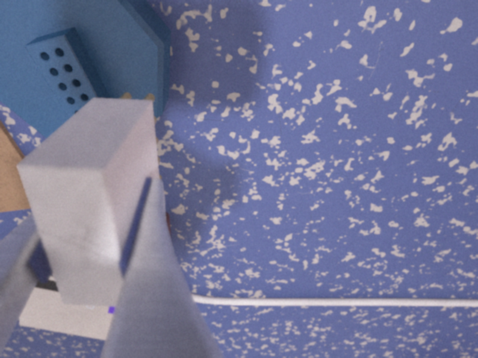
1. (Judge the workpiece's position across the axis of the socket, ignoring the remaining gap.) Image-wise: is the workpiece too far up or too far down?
Too far up
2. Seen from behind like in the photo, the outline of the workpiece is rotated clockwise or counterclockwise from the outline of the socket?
clockwise
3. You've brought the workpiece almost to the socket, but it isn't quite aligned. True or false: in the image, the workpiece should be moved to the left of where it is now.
True
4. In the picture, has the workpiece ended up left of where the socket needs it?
No
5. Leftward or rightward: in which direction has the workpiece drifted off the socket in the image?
Rightward
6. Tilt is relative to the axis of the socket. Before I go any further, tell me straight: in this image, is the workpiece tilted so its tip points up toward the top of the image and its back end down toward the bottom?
No
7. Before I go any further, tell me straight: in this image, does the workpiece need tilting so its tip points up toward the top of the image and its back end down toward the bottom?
Yes
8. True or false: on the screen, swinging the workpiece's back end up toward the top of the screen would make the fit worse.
True
